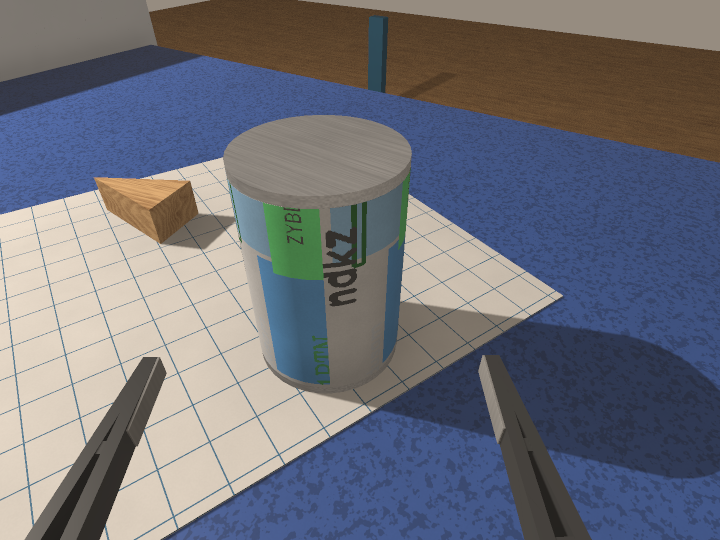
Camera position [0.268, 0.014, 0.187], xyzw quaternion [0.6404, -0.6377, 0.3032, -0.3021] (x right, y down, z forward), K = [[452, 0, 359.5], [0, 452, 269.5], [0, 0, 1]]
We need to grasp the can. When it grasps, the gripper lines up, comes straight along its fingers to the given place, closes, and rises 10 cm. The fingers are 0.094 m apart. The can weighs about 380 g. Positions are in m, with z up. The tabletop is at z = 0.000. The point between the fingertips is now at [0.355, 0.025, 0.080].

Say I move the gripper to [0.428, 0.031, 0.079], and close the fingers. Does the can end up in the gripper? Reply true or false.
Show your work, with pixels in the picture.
Open fingertips: [209, 229] and [430, 228]
Their height above the table: 0.079 m
Way in: clear.
The fingers overlap it by 0.027 m from their tips.
Width at the pads: 0.070 m
Once gripped, the pads press on it about 15° from head-on.
Weight: about 380 g
Center of mass: [324, 258]
The pads can hold that.
Answer: true

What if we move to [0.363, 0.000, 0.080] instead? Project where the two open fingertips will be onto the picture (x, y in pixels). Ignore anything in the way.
[252, 343] and [553, 342]

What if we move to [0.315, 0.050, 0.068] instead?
[22, 523] and [404, 519]

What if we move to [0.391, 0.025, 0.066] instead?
[206, 310] and [454, 309]

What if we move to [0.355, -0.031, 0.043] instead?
[353, 434] and [622, 432]
